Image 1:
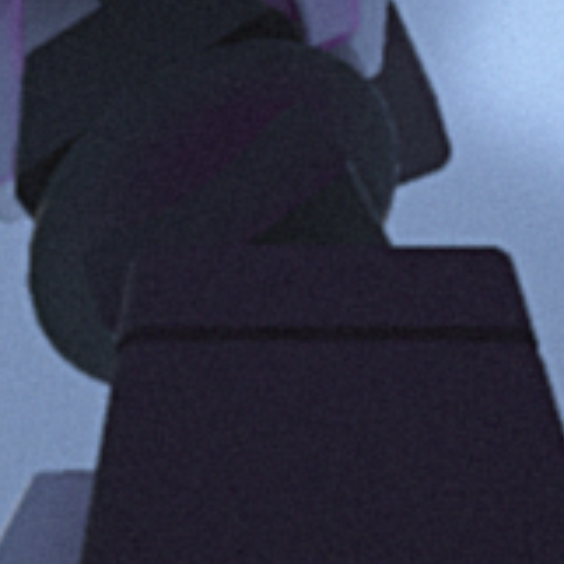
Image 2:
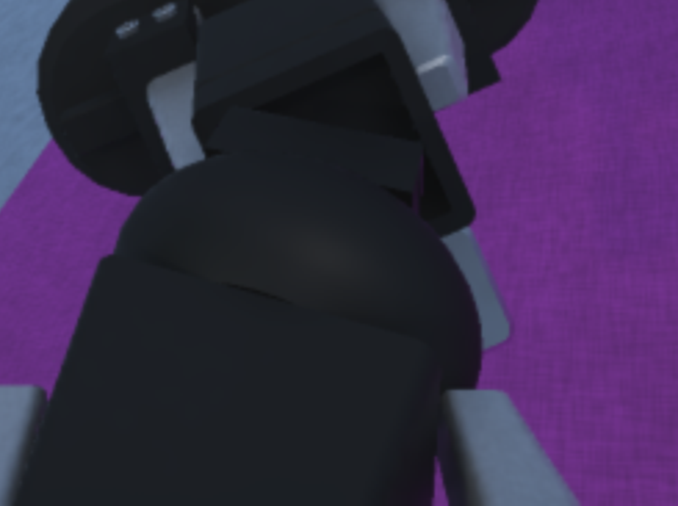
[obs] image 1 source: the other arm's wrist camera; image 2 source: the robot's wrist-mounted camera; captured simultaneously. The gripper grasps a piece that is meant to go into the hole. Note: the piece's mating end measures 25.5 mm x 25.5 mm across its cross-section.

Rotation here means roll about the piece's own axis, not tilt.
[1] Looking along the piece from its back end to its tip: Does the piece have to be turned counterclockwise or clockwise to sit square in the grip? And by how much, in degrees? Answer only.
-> 3° clockwise
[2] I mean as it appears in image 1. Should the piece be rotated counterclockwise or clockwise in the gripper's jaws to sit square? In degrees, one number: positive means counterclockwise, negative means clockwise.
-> +3
